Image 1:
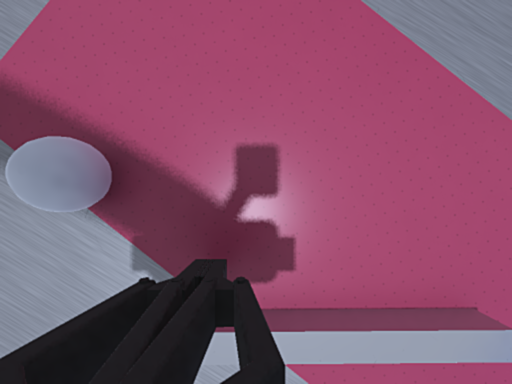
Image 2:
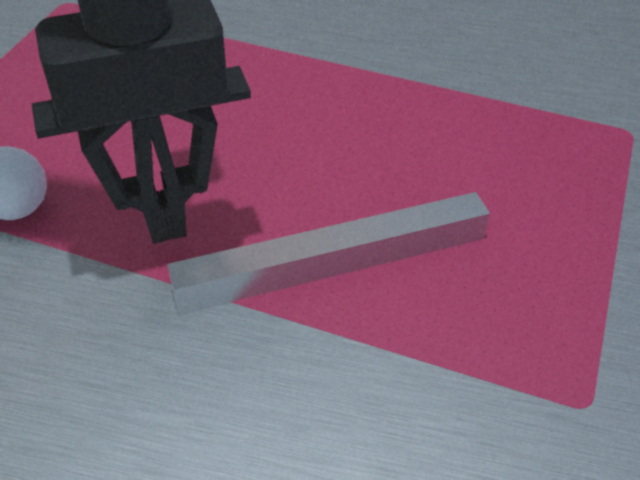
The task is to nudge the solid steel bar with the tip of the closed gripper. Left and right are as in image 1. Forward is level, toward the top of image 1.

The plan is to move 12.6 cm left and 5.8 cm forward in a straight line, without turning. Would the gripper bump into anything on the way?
Yes
